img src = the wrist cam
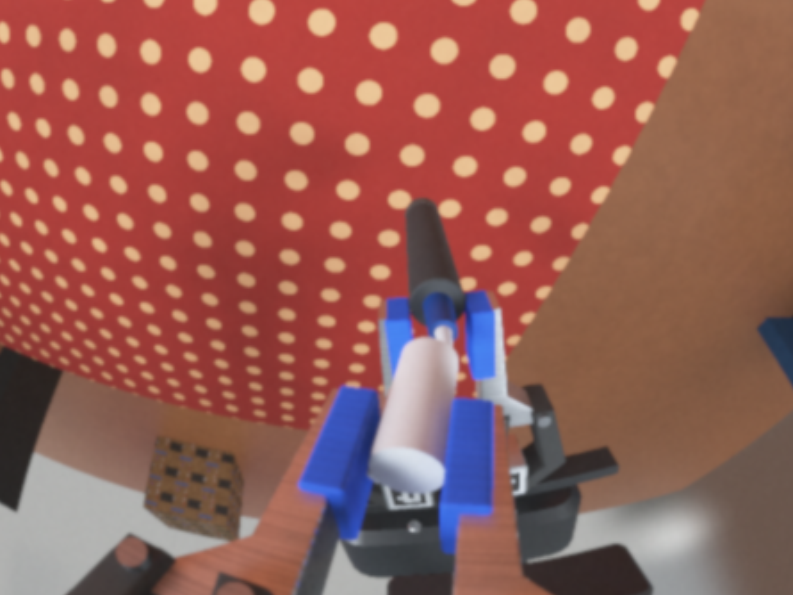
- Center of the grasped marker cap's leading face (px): (429, 359)
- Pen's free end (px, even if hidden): (447, 355)
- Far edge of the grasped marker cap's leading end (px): (433, 381)
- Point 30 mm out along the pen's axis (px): (466, 445)
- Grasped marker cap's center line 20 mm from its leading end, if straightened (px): (438, 423)
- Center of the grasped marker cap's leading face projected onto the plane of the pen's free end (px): (426, 336)

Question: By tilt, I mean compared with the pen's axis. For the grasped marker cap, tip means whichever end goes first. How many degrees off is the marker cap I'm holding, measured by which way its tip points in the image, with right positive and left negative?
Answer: 11°

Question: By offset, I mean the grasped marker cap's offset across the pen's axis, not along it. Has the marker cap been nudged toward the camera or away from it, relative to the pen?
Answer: Toward it

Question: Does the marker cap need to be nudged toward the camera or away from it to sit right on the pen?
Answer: Away from it
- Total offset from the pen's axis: 7.5 mm
